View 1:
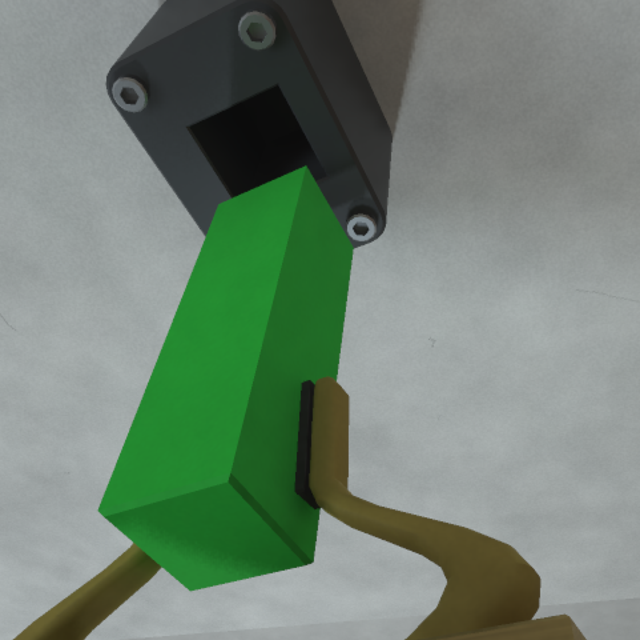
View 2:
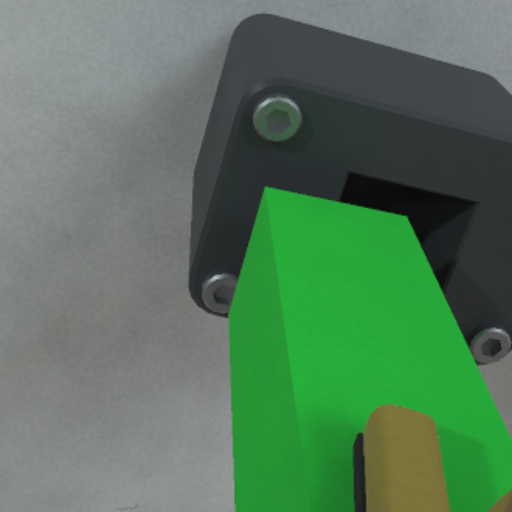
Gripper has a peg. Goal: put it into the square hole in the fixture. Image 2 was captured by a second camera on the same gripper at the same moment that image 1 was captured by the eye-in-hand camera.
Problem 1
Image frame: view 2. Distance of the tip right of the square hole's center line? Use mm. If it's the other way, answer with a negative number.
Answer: -11.1

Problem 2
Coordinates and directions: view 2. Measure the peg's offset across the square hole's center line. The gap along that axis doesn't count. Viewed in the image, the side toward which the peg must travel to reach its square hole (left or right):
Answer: Right

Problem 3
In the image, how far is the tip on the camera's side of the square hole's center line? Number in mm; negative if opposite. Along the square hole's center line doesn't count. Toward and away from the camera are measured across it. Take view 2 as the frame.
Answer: 6.4

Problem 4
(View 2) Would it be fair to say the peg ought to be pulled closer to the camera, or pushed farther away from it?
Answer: pushed

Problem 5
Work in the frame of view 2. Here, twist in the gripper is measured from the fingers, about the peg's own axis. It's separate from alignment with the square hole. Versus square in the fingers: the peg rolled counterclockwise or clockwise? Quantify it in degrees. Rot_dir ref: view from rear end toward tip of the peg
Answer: 0°

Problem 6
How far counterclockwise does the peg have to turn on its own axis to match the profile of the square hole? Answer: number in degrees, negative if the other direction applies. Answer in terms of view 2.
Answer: -1
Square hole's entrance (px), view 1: (259, 152)
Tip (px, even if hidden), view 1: (287, 224)
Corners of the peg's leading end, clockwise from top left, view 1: (224, 203), (305, 168), (349, 244), (272, 274)
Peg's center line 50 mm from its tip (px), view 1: (243, 399)
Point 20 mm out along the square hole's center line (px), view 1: (240, 204)
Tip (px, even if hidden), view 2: (316, 263)
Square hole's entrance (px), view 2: (392, 249)
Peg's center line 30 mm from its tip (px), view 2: (348, 403)
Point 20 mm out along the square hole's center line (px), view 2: (422, 324)
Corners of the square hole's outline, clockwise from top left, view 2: (349, 174), (477, 204), (432, 318), (308, 293)
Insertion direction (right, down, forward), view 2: [-0.13, -0.36, 0.92]
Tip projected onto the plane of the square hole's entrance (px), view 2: (310, 236)
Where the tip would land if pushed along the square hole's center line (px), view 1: (293, 204)

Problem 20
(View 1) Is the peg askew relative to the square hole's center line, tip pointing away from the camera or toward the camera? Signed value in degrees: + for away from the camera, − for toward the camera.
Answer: 0

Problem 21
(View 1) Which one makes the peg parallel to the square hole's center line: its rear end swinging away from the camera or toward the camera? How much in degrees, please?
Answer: 0°
